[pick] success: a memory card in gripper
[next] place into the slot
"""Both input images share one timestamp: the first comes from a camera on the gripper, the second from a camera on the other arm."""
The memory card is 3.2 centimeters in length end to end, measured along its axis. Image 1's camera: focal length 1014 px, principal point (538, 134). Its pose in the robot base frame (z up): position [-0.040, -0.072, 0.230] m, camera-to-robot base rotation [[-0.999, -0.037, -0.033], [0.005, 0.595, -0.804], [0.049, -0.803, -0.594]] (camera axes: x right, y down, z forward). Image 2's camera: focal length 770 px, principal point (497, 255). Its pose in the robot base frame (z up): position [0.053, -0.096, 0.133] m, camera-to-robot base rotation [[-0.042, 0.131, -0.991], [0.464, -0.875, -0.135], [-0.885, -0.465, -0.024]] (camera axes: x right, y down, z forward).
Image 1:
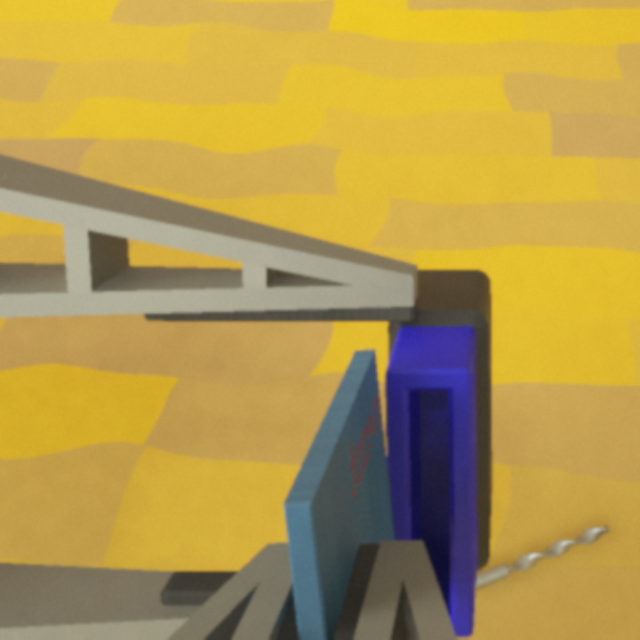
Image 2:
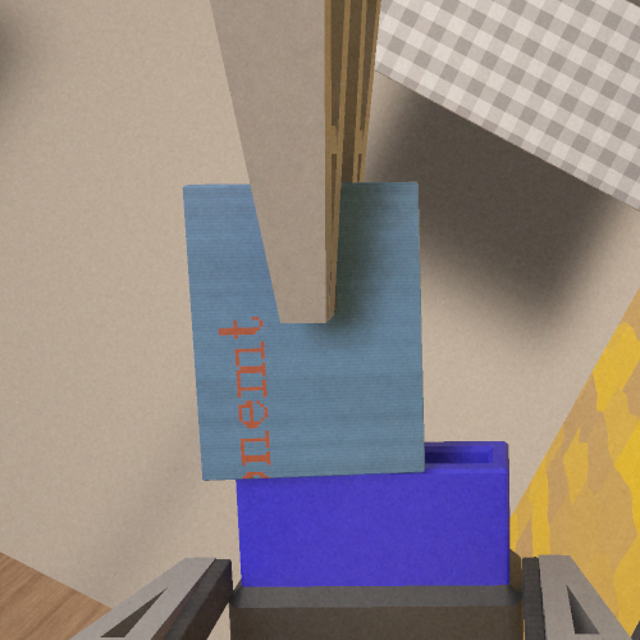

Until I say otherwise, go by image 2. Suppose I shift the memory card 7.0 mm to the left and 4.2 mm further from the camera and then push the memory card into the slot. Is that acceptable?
Not yet. That move goes the wrong way. Twist the memory card 4 degrees clockwise, as seen from its rear end. Move the memory card 7.0 mm to the right and 4.2 mm further from the camera. Then slide it straight in.

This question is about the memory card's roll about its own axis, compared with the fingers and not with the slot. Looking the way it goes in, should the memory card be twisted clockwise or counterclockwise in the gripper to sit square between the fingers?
It should be twisted clockwise in the gripper.

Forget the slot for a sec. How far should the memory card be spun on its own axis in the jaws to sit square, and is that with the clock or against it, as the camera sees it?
4 degrees with the clock
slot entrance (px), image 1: (429, 508)
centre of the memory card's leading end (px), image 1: (376, 457)
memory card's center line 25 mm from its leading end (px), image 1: (332, 597)
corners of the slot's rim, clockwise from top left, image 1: (407, 392), (448, 392), (450, 619), (412, 620)
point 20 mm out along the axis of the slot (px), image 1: (411, 624)
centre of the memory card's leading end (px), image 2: (316, 473)
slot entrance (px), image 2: (377, 455)
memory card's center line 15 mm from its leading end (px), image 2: (310, 341)
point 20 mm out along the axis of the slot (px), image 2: (372, 287)
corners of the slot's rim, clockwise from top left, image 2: (272, 449), (488, 447), (488, 461), (261, 462)
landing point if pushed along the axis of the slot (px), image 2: (316, 474)
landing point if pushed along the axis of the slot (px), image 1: (376, 456)
